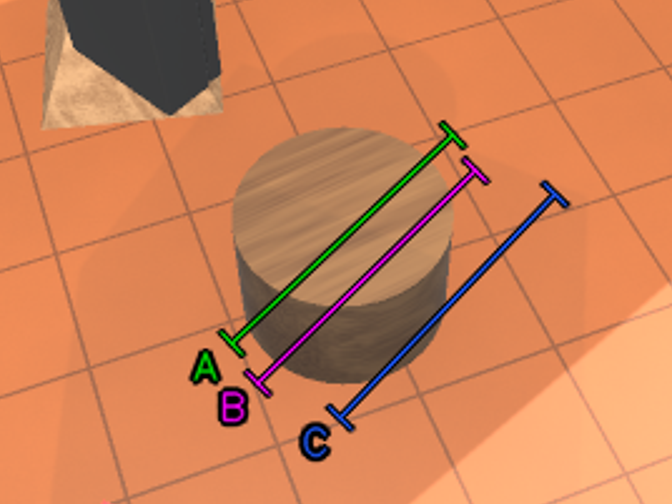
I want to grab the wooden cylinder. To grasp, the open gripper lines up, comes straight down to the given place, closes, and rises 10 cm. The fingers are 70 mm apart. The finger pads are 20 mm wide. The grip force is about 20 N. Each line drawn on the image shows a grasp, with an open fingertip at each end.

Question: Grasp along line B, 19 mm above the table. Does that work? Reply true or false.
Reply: true
